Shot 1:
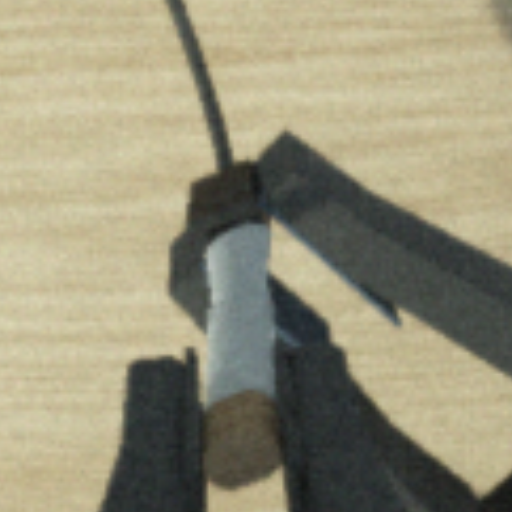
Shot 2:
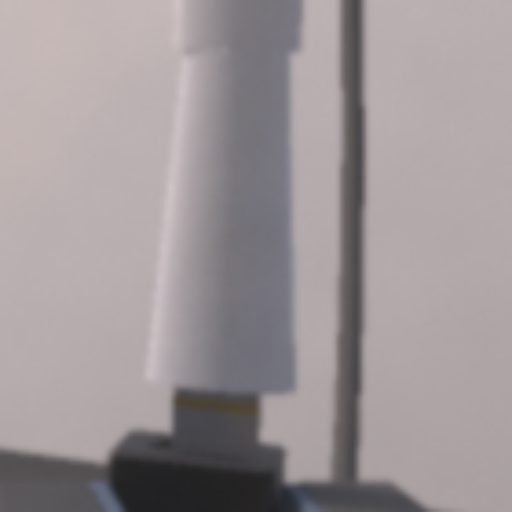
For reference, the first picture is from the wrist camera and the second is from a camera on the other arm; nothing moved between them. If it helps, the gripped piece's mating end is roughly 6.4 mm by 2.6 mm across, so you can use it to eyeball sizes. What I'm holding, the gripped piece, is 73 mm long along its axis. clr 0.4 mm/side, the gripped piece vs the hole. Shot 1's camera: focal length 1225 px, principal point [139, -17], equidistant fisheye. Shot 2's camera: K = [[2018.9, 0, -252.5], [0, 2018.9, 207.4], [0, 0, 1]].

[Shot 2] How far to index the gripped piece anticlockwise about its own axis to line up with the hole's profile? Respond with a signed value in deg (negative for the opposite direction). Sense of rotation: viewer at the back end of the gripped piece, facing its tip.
0.0

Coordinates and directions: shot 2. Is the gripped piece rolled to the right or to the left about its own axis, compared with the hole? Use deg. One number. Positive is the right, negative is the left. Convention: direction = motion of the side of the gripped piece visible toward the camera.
0.0

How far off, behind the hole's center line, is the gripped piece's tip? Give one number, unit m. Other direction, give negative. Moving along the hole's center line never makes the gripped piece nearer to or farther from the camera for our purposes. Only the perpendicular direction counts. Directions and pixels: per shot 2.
-0.0010
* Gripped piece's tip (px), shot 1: [238, 234]
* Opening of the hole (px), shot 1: [228, 233]
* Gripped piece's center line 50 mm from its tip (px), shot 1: [240, 366]
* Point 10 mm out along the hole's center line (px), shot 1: [227, 254]
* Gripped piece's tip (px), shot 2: [217, 449]
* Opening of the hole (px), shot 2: [198, 446]
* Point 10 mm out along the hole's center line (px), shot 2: [204, 314]
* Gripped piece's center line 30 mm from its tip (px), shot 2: [237, 43]
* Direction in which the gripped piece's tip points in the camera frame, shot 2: [-0.02, 0.99, 0.12]
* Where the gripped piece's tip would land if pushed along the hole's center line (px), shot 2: [217, 451]
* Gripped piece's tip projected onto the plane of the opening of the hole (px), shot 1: [238, 233]
